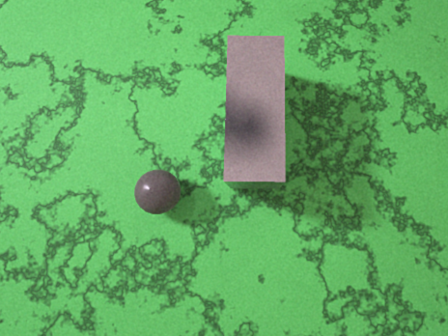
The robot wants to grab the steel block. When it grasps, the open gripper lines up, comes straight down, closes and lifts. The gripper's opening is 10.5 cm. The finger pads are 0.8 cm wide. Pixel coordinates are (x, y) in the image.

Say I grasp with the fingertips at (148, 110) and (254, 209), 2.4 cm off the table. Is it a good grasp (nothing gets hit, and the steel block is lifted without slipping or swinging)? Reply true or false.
false
